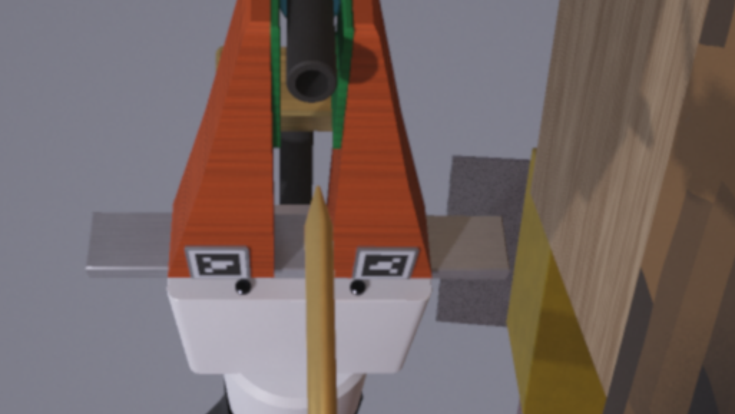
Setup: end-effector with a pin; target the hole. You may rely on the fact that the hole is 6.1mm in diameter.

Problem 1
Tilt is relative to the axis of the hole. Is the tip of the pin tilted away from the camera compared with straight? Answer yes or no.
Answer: no

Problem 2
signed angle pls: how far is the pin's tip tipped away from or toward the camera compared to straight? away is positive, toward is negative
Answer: -19°

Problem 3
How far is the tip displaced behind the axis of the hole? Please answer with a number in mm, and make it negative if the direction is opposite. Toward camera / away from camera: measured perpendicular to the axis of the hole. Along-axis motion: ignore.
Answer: 4.7

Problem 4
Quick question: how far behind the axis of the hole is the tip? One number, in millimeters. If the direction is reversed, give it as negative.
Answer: 4.7
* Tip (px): (318, 186)
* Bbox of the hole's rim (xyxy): [295, 69, 328, 97]
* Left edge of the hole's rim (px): (295, 84)
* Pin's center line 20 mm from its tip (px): (320, 298)
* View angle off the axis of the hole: 39 degrees
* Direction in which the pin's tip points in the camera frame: [-0.02, -0.97, 0.23]
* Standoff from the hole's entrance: 20.7 mm
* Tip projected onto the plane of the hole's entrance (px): (315, 104)
